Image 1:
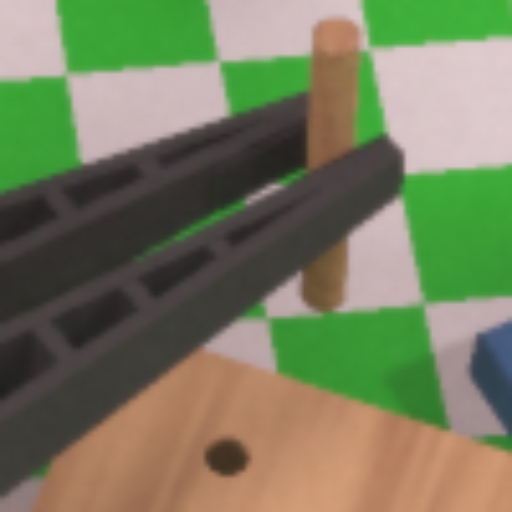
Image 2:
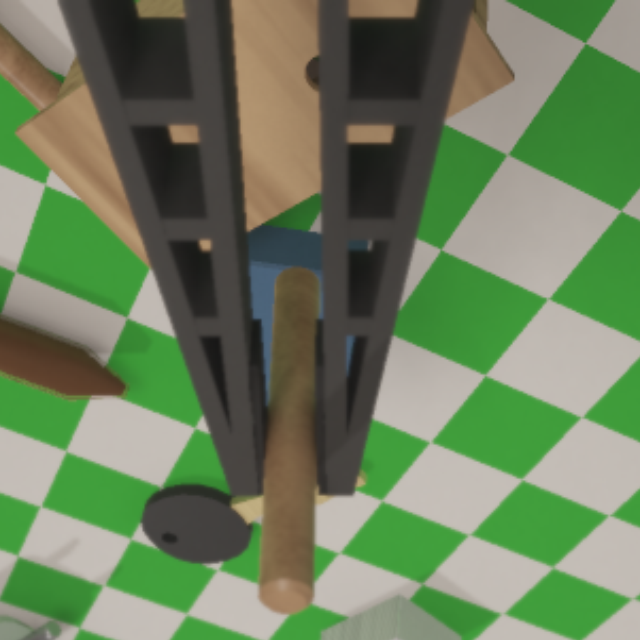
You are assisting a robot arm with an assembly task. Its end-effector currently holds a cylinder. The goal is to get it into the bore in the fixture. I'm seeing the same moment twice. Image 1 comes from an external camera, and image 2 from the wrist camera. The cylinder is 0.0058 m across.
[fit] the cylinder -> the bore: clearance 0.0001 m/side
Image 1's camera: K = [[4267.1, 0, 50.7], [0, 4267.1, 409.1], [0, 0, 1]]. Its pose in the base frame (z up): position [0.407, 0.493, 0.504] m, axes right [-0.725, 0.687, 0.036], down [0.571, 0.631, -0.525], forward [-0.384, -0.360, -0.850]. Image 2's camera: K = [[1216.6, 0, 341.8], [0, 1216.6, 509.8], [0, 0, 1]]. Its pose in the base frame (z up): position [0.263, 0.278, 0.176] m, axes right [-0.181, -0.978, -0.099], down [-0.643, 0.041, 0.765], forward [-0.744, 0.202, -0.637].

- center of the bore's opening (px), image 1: [227, 456]
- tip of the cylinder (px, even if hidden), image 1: [322, 297]
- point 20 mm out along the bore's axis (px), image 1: [238, 375]
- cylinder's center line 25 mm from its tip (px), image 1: [329, 171]
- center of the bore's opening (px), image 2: [326, 74]
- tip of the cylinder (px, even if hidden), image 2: [297, 280]
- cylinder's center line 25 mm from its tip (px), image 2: [292, 421]
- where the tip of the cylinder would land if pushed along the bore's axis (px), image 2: [322, 148]
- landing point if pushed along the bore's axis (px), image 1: [302, 420]
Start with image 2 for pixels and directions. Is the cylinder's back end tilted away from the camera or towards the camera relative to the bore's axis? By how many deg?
1.1° towards
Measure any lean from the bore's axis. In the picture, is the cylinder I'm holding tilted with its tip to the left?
Yes
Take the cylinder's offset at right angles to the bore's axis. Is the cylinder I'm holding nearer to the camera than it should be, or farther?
It's farther than it should be.
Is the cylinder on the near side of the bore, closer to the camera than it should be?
No
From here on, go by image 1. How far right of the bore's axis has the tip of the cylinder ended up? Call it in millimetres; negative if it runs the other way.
9.1
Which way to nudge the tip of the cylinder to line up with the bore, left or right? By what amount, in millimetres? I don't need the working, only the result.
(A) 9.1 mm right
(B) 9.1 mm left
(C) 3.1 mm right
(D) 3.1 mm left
B
